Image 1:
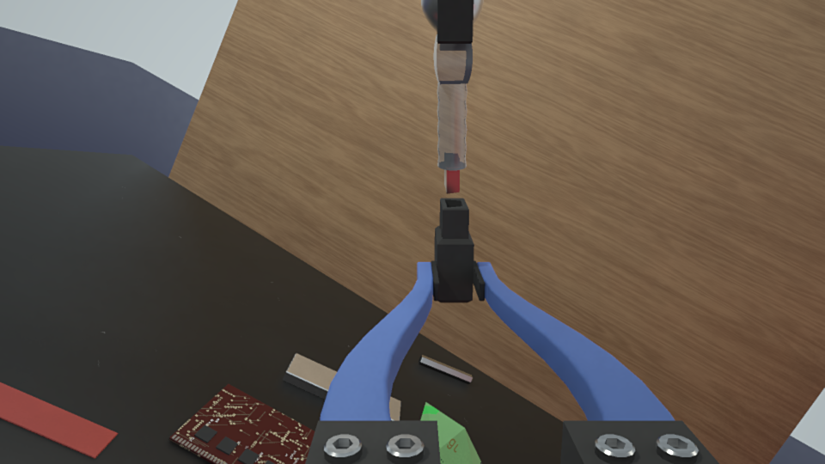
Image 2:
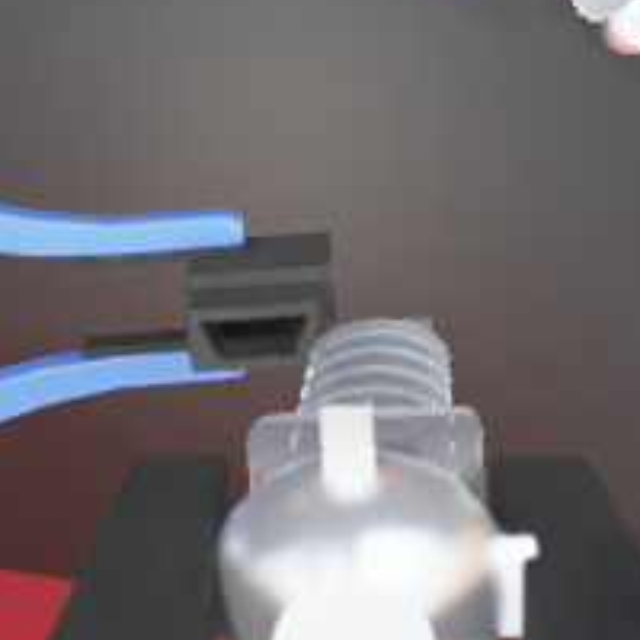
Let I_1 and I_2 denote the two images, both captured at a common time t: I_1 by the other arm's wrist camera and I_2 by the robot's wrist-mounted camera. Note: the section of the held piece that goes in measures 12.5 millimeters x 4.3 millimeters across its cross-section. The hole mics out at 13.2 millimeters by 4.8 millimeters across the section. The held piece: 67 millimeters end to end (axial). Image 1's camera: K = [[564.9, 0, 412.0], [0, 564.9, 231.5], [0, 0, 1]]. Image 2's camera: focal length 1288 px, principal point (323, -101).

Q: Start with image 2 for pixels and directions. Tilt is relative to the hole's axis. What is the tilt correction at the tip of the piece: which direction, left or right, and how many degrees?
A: Left, 4.2°
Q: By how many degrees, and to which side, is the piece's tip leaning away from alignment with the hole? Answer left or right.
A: 4.2 degrees, right
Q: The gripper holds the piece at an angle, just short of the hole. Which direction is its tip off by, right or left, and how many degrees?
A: Right, 4.2 degrees
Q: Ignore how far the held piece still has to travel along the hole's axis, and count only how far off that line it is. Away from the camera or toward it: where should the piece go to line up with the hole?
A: Away from it
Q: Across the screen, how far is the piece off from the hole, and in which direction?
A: 15.3 mm to the right
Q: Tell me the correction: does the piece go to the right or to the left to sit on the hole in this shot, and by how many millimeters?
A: To the left, 15.3 millimeters
